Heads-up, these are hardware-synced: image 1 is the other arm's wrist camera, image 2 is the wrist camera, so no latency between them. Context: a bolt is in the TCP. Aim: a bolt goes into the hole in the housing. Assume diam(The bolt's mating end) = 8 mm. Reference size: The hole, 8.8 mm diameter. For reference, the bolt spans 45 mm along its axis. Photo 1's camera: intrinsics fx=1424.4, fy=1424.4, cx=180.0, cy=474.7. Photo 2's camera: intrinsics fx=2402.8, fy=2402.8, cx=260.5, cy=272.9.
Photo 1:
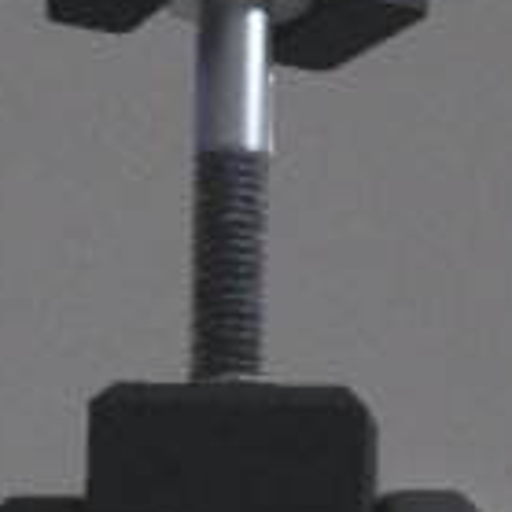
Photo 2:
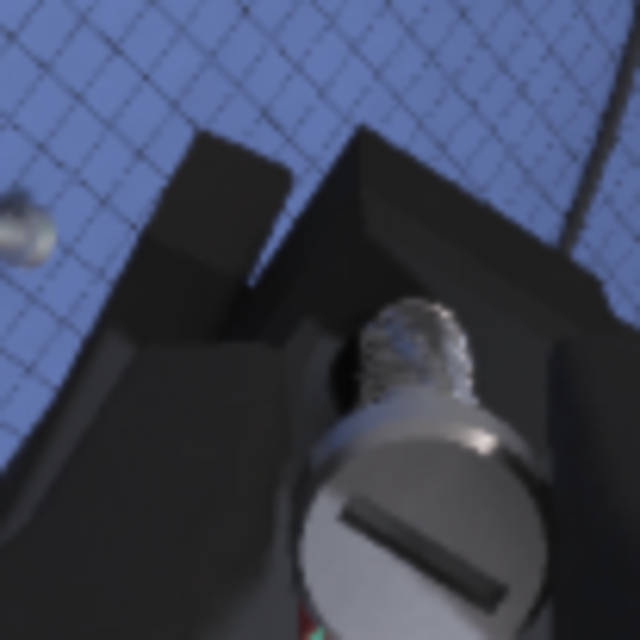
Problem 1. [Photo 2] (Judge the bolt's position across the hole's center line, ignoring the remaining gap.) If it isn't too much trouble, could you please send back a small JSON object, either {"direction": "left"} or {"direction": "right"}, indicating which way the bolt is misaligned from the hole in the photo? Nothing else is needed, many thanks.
{"direction": "right"}
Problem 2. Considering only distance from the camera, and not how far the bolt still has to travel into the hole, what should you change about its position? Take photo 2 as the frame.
Move it farther from the camera
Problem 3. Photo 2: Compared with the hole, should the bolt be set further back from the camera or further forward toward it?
Further back
